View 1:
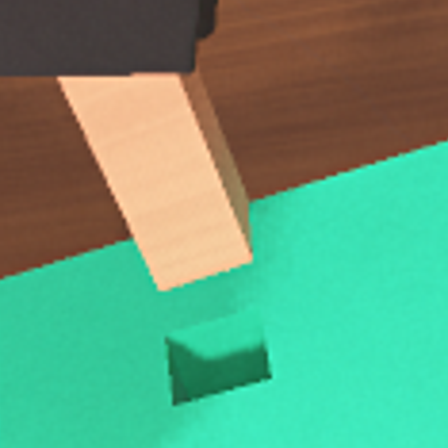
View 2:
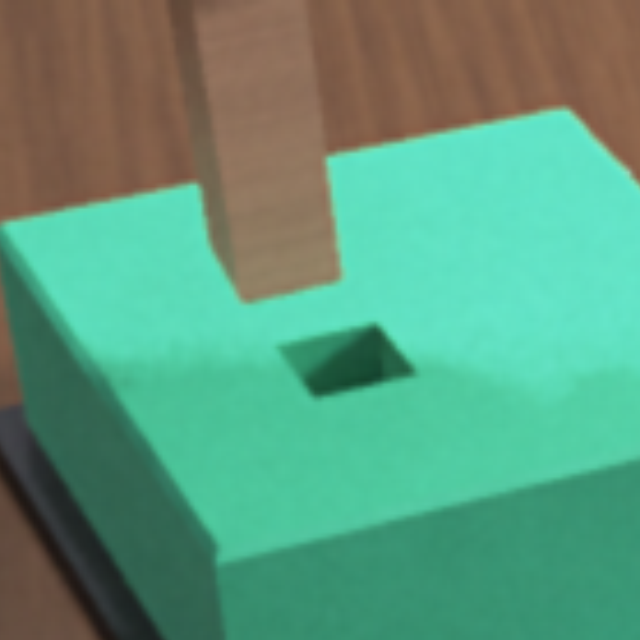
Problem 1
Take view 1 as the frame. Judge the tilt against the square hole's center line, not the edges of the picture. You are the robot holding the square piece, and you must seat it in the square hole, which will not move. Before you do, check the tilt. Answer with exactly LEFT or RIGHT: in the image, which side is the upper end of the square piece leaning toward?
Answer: LEFT
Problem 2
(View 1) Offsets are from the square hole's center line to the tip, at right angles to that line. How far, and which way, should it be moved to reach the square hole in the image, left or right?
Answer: 2.1 mm left
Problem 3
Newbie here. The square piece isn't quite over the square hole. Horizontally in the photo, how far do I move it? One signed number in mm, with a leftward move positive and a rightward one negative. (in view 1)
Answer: +2.1 mm
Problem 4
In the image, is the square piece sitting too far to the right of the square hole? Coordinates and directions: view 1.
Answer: Yes
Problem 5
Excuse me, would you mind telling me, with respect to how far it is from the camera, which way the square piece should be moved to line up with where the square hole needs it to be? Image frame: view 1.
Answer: Nearer the camera
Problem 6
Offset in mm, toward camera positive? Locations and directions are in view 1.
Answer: -4.1 mm
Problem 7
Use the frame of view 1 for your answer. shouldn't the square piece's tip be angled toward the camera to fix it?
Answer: no
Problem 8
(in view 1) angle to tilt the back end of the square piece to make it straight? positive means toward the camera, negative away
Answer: +4°
